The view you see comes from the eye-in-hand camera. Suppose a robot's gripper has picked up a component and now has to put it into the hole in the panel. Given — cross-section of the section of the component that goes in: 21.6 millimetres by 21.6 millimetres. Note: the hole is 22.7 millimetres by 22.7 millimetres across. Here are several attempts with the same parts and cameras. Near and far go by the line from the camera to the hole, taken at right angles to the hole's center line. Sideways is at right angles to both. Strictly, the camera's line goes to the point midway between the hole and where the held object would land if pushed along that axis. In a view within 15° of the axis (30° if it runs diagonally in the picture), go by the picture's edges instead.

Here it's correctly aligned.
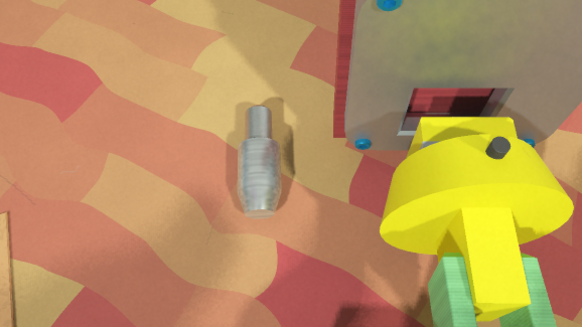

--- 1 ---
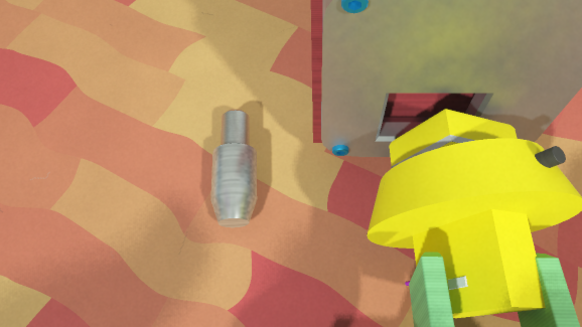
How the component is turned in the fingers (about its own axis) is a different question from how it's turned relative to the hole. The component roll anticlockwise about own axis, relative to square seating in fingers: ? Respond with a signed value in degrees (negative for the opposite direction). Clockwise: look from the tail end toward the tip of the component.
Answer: -28
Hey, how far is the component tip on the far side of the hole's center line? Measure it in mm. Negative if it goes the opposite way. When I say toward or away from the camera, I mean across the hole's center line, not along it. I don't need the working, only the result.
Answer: +3
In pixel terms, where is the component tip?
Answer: (449, 133)
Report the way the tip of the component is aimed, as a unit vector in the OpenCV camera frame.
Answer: [-0.02, -0.89, 0.46]

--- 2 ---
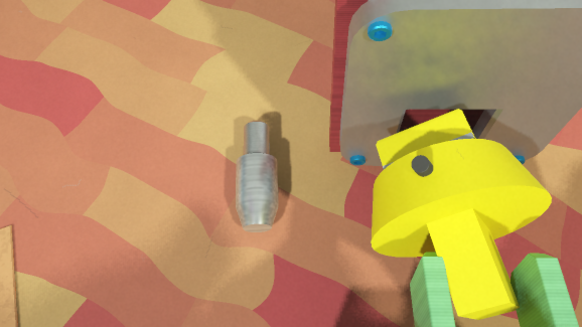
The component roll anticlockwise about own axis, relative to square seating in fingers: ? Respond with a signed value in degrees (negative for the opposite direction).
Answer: +26
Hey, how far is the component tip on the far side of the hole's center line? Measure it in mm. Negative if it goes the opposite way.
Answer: -7
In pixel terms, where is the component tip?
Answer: (427, 139)
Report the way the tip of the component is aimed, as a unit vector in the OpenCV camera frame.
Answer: [-0.19, -0.84, 0.51]

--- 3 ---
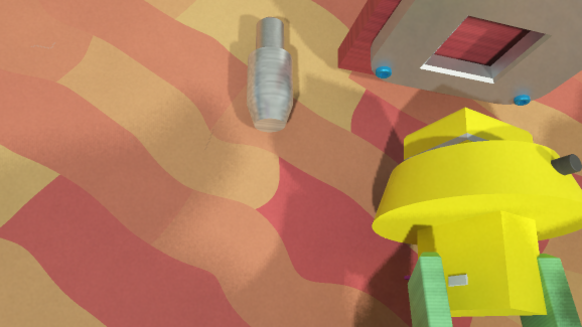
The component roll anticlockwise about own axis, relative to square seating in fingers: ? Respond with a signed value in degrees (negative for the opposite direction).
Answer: -30
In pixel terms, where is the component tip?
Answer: (465, 133)
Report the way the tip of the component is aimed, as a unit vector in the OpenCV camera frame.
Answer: [0.09, -0.89, 0.45]

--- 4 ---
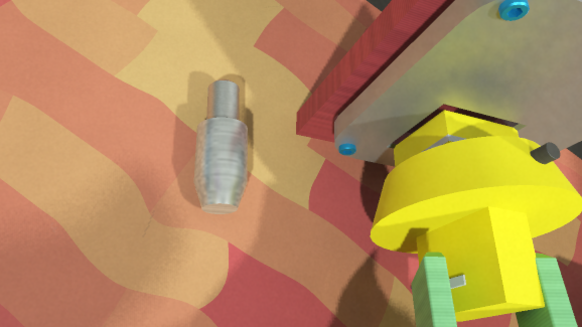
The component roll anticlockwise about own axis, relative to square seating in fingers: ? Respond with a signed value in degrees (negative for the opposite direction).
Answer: -25
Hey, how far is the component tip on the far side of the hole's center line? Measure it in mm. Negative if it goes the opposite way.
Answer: 0
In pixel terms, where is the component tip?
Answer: (452, 136)
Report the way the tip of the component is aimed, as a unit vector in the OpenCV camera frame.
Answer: [0.02, -0.86, 0.51]

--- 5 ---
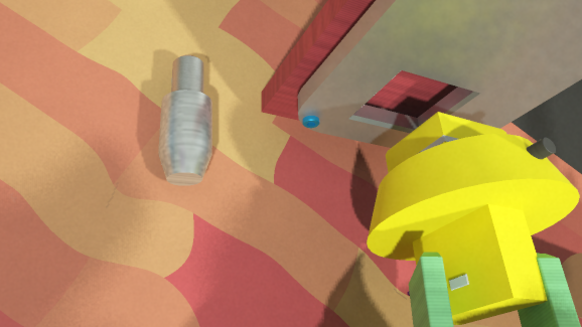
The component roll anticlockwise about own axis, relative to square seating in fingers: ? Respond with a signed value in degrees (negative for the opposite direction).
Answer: -28
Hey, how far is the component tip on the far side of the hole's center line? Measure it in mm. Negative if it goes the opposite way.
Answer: +4
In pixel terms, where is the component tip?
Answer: (443, 140)
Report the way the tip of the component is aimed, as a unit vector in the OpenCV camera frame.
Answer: [-0.04, -0.83, 0.56]

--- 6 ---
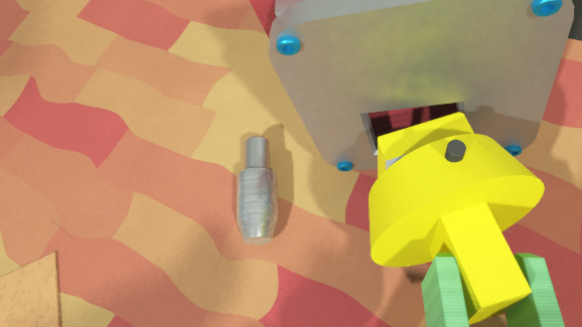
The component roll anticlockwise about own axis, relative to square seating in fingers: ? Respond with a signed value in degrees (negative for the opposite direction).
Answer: +6
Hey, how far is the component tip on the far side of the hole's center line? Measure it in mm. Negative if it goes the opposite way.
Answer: 0
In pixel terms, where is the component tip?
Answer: (415, 143)
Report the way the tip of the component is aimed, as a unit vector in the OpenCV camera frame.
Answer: [-0.26, -0.80, 0.54]

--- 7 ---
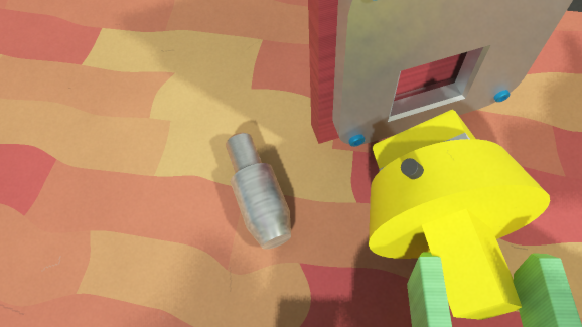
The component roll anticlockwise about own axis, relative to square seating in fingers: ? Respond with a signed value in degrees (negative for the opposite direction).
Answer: +30
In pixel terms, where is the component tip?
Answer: (425, 140)
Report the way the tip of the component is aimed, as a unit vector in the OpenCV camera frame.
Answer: [-0.20, -0.83, 0.52]
